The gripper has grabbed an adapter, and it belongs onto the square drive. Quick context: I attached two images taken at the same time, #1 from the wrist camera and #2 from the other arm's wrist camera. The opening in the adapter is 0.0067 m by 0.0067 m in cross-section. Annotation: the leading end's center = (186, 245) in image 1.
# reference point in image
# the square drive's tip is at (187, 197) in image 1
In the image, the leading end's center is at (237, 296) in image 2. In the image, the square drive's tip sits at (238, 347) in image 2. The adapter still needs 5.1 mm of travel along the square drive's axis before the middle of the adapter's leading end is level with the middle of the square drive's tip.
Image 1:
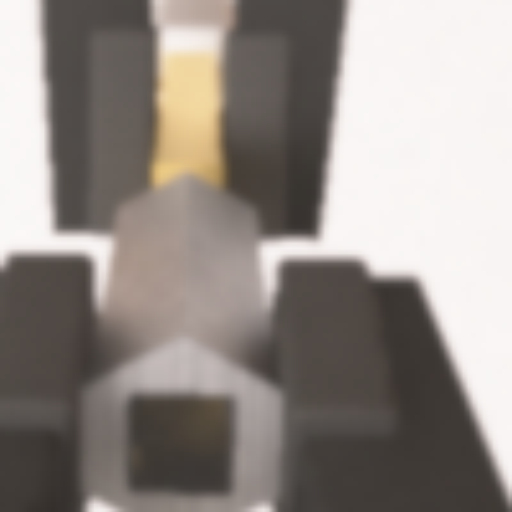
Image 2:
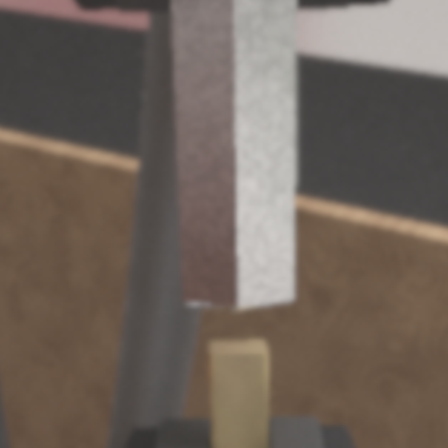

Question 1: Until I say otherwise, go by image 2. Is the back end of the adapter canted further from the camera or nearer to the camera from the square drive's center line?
nearer
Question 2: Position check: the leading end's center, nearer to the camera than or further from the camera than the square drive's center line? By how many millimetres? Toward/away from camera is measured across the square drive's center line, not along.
3.1 mm further
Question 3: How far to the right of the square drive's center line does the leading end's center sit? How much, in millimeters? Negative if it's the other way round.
0.0
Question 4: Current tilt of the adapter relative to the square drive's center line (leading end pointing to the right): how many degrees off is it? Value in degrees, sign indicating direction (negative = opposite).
0
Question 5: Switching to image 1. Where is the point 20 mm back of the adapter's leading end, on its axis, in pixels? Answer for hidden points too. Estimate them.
(184, 312)
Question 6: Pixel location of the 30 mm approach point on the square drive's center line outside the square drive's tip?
(185, 303)
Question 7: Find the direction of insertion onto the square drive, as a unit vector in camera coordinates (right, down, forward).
[0.05, -0.33, 0.94]
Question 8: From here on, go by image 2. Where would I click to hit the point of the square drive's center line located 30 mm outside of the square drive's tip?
(233, 51)
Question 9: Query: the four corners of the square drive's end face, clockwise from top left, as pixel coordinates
(209, 341), (264, 339), (268, 353), (209, 354)
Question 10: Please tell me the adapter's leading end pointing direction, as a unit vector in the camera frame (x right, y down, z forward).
[0.02, 0.92, 0.38]
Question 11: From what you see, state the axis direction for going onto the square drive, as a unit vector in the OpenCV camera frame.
[0.02, 0.94, 0.35]
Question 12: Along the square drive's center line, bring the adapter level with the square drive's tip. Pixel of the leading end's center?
(238, 340)
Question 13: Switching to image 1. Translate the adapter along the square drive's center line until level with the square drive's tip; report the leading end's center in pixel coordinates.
(186, 229)
